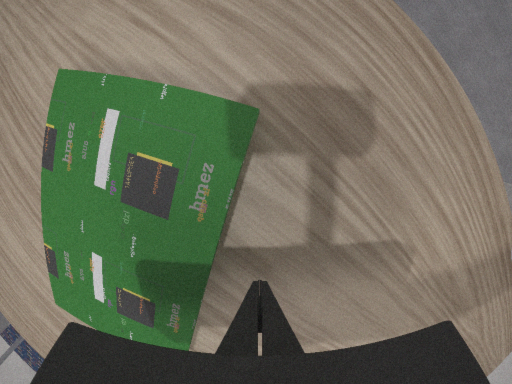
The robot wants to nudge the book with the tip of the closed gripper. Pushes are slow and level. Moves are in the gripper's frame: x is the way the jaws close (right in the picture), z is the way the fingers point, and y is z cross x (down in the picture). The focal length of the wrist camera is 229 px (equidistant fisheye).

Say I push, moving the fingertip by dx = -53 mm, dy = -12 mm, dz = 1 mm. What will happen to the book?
It slides along with almost no turn.
